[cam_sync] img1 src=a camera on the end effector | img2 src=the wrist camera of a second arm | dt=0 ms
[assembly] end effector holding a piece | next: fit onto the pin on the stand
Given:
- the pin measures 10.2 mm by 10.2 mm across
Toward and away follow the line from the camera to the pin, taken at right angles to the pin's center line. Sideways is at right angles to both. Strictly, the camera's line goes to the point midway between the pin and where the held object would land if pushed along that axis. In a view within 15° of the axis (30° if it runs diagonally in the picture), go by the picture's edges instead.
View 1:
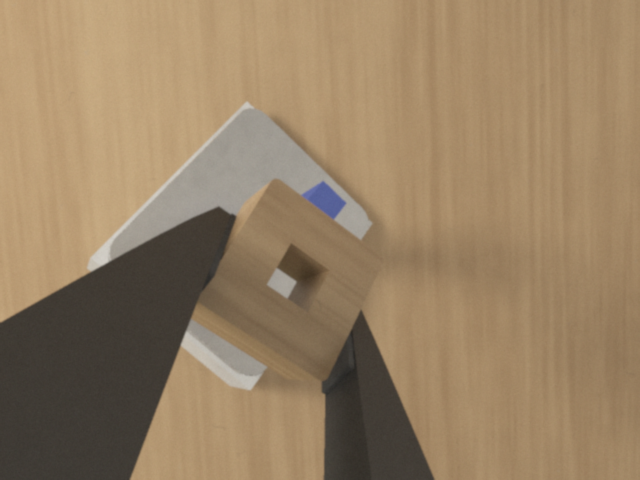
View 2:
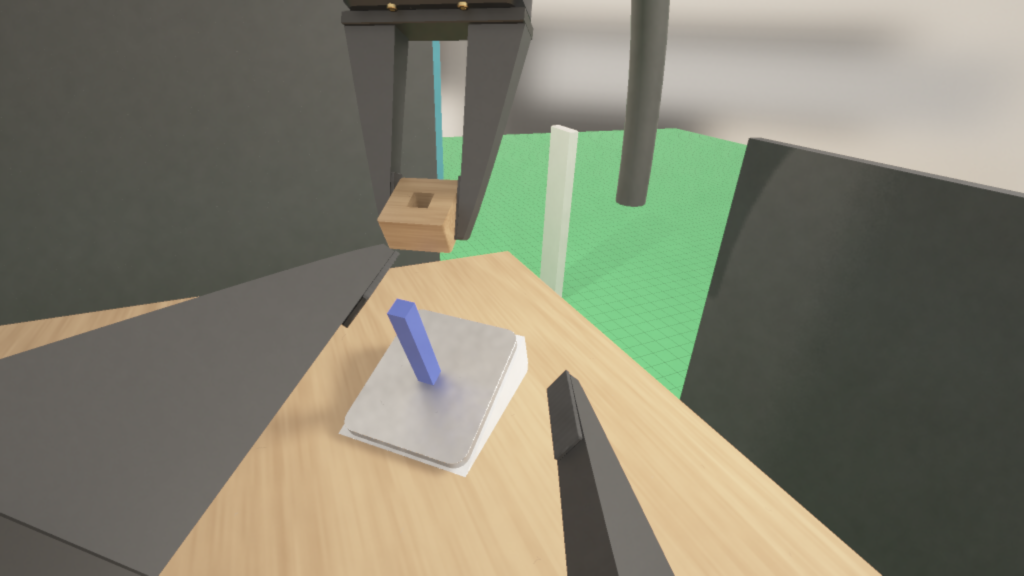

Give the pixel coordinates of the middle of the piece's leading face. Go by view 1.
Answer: (268, 288)

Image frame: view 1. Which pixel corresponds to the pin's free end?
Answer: (326, 203)

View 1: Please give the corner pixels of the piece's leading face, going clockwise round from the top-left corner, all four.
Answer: (247, 197), (347, 270), (290, 381), (175, 309)

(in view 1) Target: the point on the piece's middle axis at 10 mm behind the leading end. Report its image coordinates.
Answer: (284, 282)

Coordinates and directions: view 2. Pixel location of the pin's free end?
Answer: (400, 308)

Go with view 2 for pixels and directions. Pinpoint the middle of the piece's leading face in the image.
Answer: (429, 228)

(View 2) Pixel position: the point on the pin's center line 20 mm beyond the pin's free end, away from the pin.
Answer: (389, 280)

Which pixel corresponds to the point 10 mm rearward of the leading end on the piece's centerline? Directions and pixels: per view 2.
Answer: (424, 213)

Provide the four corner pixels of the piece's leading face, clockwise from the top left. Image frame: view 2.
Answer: (411, 205), (469, 208), (451, 253), (388, 248)

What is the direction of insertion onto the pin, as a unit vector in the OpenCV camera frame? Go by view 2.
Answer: [0.09, 0.66, 0.75]

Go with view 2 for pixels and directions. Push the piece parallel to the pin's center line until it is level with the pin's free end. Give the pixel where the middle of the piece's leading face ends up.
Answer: (438, 256)

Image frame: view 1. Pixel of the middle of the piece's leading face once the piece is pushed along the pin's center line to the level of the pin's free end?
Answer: (244, 295)

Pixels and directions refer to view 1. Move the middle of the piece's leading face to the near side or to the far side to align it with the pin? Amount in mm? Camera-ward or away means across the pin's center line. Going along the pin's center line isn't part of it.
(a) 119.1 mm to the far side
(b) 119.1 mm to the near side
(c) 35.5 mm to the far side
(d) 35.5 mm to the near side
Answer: c

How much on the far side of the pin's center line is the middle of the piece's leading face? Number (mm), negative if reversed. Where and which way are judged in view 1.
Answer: -35.5

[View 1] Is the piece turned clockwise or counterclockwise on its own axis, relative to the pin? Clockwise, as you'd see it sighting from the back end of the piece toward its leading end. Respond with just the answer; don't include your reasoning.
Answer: counterclockwise

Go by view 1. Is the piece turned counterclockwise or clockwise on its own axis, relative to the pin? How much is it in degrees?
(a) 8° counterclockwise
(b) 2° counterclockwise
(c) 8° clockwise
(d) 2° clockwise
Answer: a

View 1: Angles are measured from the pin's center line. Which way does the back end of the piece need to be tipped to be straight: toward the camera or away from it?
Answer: The back end needs to be tipped toward the camera.

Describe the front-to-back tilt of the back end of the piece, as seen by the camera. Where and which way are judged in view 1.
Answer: Leaning away from the camera
